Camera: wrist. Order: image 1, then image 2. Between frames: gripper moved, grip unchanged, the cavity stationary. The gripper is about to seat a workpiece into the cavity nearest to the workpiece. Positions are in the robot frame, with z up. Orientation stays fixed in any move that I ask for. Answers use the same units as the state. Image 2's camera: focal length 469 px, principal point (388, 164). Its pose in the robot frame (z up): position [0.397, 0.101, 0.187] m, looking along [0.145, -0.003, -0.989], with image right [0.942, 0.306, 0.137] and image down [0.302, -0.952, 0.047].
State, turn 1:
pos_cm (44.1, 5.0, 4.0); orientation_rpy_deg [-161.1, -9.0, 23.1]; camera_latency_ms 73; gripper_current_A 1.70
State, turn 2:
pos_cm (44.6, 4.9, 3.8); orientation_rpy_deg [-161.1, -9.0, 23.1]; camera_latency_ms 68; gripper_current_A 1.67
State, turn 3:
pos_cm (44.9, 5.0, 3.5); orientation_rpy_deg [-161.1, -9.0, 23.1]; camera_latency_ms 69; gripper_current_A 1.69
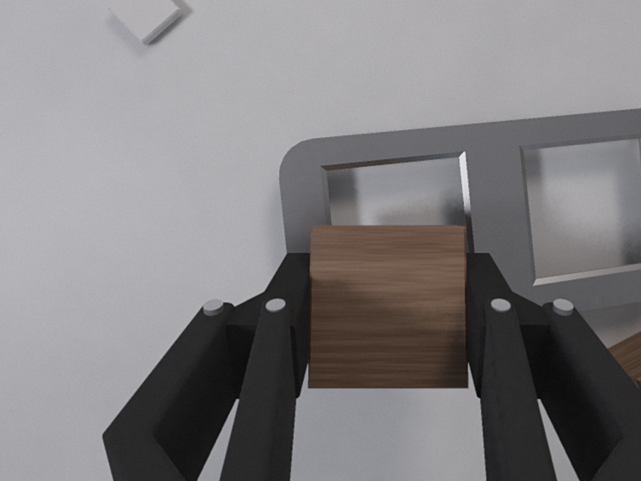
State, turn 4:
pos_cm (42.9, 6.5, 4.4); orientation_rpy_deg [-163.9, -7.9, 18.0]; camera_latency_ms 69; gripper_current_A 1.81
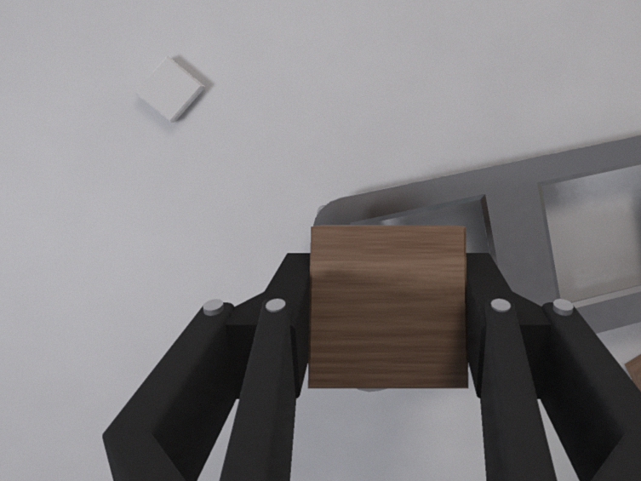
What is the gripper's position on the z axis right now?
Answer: 4.4 cm
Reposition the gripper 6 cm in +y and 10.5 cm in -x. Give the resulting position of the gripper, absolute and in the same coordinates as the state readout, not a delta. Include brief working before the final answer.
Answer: Now at (42.9, 6.5, 4.4)
Move by (-10.5, 6.0, 0.0)
x: 42.9 - 10.5 = 32.4
y: 6.5 + 6.0 = 12.5
z: 4.4 + 0.0 = 4.4
So: (32.4, 12.5, 4.4)
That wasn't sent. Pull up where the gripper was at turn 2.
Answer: (44.6, 4.9, 3.8)
